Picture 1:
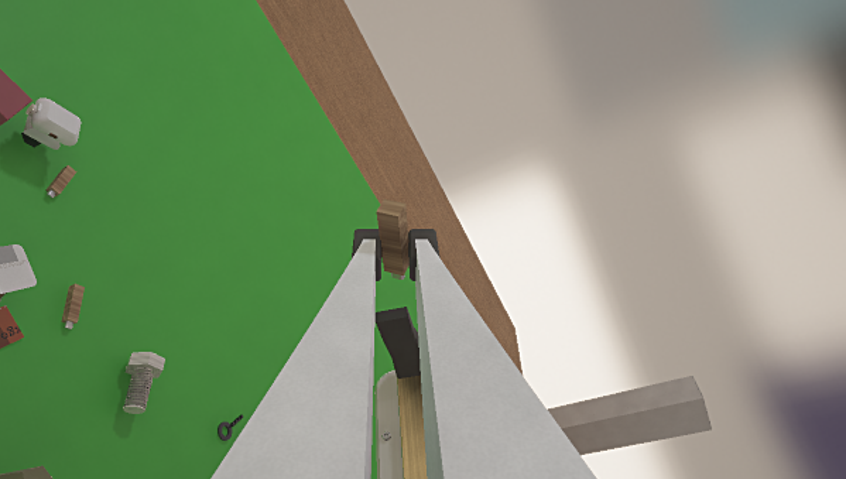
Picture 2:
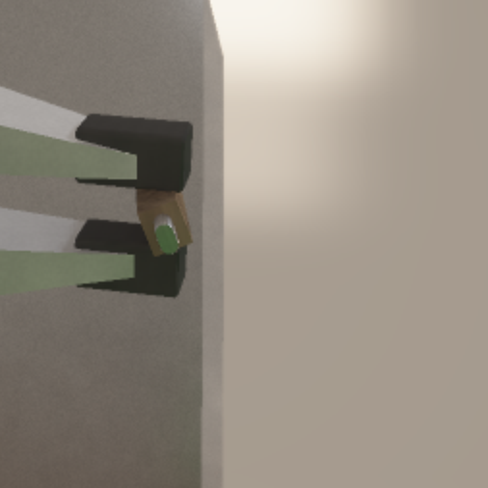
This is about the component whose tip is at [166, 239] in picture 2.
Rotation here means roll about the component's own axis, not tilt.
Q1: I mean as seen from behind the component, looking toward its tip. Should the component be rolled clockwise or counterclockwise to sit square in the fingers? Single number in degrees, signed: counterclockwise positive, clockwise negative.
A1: 22.5
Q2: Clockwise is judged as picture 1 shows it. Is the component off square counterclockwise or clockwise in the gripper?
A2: clockwise
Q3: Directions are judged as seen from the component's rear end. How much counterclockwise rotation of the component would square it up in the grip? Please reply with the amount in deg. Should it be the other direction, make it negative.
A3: 22.5
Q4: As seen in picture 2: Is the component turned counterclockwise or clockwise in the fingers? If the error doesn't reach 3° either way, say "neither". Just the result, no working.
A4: counterclockwise
